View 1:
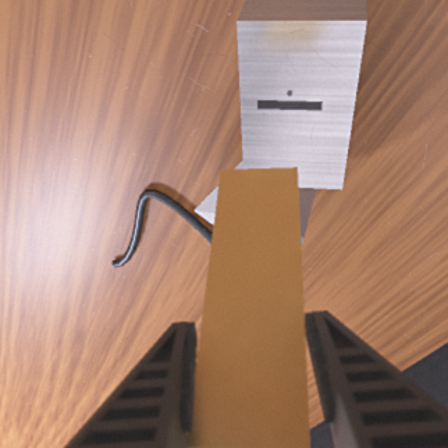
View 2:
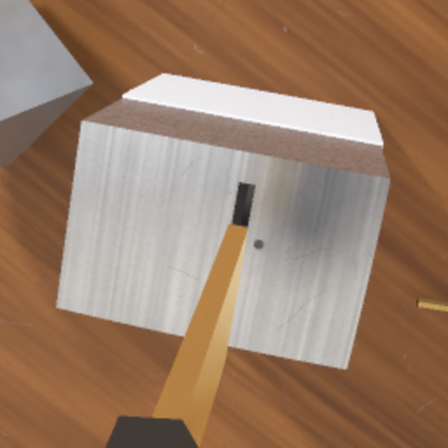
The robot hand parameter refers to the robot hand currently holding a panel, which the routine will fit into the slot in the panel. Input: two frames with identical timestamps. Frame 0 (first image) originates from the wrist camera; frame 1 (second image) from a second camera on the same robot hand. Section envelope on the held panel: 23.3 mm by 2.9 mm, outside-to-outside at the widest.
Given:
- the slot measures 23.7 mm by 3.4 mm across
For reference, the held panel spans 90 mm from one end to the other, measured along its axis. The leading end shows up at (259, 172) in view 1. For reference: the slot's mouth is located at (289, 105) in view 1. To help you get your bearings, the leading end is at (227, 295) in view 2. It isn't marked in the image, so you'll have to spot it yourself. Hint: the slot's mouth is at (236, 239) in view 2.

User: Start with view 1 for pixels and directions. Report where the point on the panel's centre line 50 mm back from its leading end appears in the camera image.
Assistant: (254, 295)

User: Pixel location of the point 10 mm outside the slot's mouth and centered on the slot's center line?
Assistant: (286, 119)

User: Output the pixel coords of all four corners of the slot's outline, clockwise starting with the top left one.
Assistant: (257, 100), (322, 101), (321, 110), (257, 108)

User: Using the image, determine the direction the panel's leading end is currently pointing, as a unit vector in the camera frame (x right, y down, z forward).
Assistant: [0.06, -0.79, 0.61]

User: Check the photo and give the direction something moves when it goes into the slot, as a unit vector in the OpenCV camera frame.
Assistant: [0.16, -0.78, 0.61]

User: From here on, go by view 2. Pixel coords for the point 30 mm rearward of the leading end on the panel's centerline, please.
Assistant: (191, 400)

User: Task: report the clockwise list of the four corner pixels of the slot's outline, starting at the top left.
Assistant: (239, 181), (255, 185), (234, 295), (218, 292)

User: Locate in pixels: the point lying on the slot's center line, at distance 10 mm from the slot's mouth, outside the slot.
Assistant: (231, 254)

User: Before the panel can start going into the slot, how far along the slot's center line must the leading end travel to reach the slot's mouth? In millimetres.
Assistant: 46 mm

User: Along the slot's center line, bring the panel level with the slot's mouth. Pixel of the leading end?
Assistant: (254, 218)

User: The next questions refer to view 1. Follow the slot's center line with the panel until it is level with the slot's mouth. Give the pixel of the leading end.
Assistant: (275, 97)

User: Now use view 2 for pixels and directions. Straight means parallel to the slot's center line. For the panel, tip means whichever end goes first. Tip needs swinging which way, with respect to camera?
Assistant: Away from the camera.

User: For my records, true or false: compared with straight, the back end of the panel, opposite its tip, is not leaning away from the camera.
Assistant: False

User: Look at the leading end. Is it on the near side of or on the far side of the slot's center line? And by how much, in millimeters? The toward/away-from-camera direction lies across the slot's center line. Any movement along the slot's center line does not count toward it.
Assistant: Near side, 6 mm

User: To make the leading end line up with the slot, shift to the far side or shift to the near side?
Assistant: Far side
